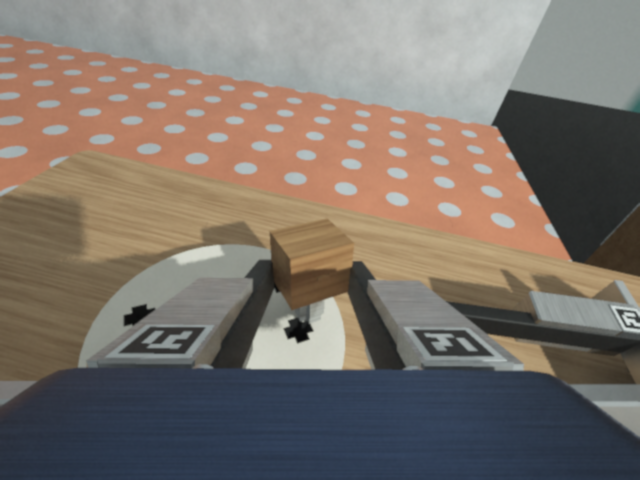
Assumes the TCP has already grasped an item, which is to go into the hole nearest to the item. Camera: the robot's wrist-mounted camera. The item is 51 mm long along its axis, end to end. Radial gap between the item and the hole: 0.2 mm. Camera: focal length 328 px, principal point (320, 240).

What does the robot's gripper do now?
Swing the item's back end 6 degrees right and 10 degrees toward the camera, pivoting on its tip. Turn it 3 degrees clockwise, as seen from its back end. Move the item 5 mm left and 10 mm toward the camera. Then slide it straight in.
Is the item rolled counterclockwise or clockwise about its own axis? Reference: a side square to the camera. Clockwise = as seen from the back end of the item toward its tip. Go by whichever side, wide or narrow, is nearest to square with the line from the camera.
Counterclockwise
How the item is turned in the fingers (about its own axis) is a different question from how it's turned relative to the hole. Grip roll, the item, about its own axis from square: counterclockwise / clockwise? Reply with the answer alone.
Counterclockwise
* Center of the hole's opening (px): (298, 329)
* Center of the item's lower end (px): (309, 313)
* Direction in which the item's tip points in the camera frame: [-0.03, 0.85, 0.53]
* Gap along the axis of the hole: 2 mm
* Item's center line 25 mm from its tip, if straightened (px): (314, 285)
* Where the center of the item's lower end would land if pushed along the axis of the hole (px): (309, 315)
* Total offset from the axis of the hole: 11 mm
